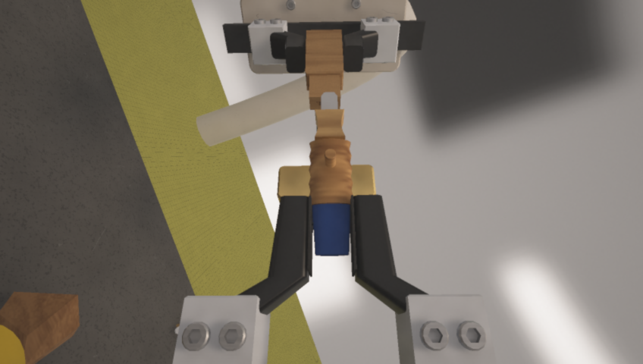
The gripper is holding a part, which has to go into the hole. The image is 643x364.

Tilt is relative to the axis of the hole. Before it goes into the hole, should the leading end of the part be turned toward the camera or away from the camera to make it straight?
away
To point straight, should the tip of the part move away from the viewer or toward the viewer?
away
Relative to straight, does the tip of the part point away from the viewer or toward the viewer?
toward
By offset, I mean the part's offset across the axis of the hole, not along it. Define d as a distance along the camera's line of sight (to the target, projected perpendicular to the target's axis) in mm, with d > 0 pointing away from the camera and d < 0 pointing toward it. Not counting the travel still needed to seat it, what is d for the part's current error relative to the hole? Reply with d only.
-10.9
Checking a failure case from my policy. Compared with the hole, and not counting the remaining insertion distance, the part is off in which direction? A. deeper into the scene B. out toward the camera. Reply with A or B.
B
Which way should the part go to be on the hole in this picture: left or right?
left
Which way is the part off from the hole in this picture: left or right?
right
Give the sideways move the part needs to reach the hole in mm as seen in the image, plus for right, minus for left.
-1.6 mm
